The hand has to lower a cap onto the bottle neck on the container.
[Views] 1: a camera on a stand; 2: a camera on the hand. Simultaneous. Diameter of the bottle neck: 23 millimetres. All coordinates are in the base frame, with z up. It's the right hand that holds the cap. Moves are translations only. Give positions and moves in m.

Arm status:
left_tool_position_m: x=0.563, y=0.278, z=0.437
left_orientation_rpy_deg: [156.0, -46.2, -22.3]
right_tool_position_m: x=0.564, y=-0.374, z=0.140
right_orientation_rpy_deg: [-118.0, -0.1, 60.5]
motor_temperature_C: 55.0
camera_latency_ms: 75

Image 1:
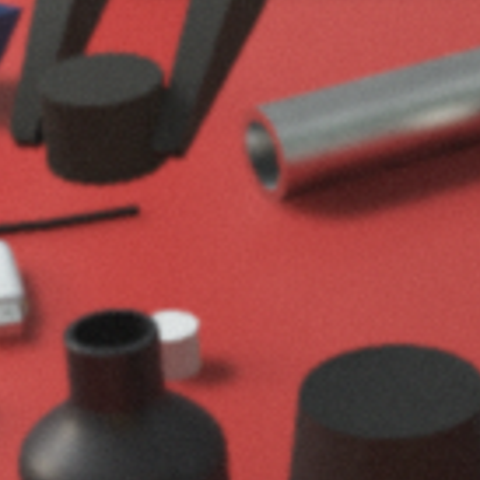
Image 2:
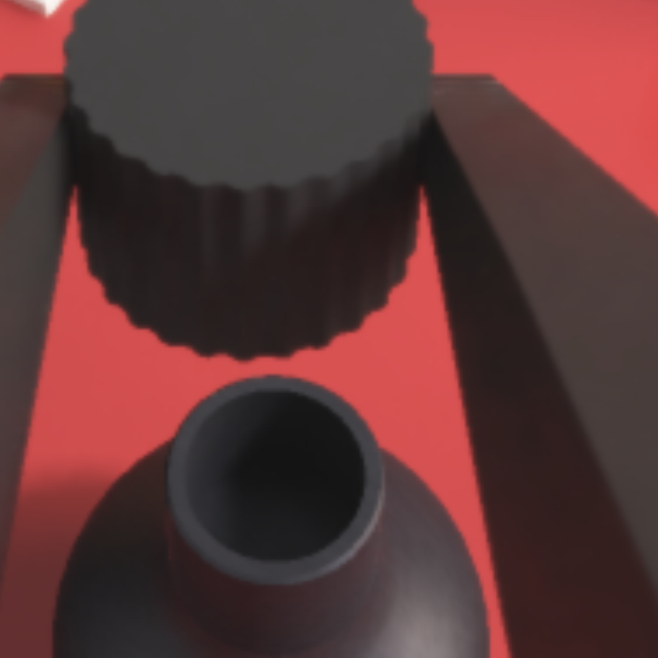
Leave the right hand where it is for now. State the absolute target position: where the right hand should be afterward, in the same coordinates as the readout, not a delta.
x=0.564, y=-0.374, z=0.140
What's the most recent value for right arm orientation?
[-118.0, -0.1, 60.5]
